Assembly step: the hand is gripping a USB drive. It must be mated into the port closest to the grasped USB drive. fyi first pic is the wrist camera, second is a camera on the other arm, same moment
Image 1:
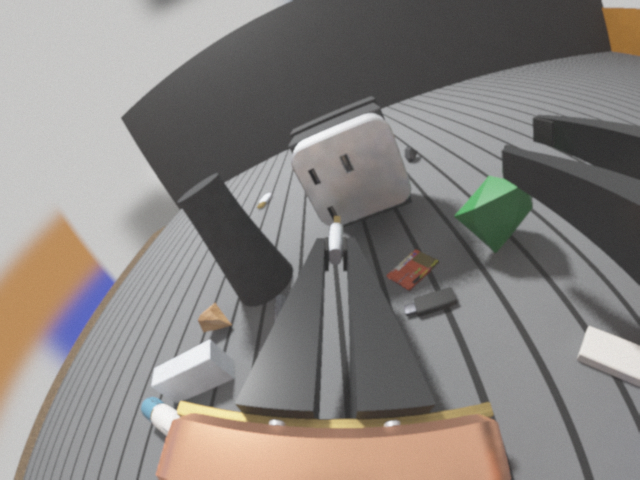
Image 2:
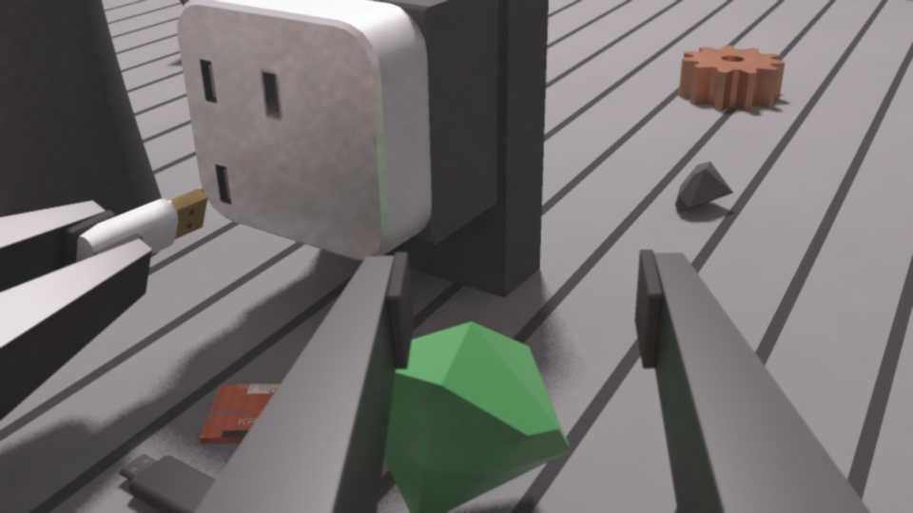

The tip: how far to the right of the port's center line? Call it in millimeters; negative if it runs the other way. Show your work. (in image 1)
Tip at (337, 223), port at (332, 213)
Gap along the axis ≈ 11.7 mm
Pushed straight in, it lands at (337, 215)
Its miss has a component of 4.4 px to the right
Scale that way ≈ 1.35 px/mm
Offset = 4.4 / 1.35 = 3.3 mm
Final answer: 3.3
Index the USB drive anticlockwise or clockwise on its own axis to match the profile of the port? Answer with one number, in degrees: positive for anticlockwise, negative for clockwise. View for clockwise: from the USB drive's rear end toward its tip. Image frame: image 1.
23
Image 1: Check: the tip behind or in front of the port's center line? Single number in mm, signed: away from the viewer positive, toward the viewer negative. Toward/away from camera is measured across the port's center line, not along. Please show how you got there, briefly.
Image 1: tip at (337, 223), port at (332, 213)
Image 2: tip at (200, 207), port at (223, 184)
Let g be the gap along the axis, d the offset away from image 1's camera, and s the offset to the right in image 1
s ≈ 3.2 mm
In image 1 it looks 6.8 mm out along the axis: 0.48 g + 0.88 d - 0.01 s = 6.8
In image 2 it looks 8.7 mm out along the axis: 0.79 g + 0.47 d - 0.38 s = 8.7
Solving: g = 11.7 mm, d = 1.4 mm
Final answer: 1.4
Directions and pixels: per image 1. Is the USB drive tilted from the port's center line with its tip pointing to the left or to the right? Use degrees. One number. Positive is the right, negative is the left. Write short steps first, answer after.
Tip at (337, 223)
30 mm back along its center line: (335, 248)
If it were straight, that would be at (338, 248)
The difference has a component of 2.3 px to the left
At about 1.63 px/mm, that's 2.3 / 1.63 = 1.4 mm
Its rear end leans asin(1.4 / 30) = 3° that way, so its tip points to the right
Final answer: 3
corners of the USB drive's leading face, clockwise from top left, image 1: (334, 215), (340, 215), (340, 230), (334, 230)
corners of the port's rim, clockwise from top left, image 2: (214, 163), (226, 166), (231, 205), (220, 201)
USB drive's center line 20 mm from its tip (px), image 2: (143, 232)
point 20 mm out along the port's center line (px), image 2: (171, 208)
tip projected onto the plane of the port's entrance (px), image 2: (230, 193)
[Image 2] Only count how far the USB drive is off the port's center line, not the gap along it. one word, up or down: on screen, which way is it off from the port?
down
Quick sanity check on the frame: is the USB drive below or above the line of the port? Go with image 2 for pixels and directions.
Below
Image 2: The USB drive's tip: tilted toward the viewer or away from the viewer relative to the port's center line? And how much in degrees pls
2° toward
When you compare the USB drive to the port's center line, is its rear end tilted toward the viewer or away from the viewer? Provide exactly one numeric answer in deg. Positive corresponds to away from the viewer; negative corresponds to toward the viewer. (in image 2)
2
